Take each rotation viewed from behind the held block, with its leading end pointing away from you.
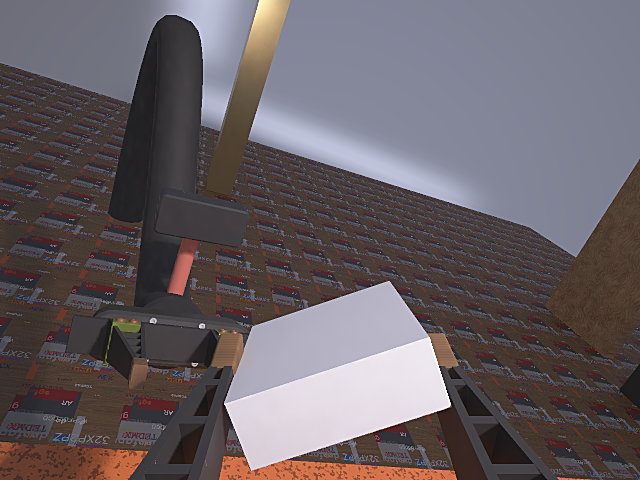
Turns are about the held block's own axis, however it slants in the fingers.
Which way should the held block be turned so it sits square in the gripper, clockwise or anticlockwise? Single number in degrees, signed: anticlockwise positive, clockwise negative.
-19
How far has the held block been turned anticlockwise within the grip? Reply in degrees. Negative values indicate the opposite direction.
19
